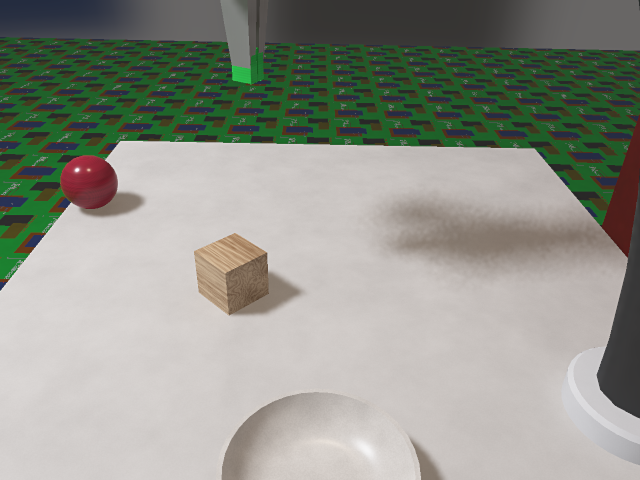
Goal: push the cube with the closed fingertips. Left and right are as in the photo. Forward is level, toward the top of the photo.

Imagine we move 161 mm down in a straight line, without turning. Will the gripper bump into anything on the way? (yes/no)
no
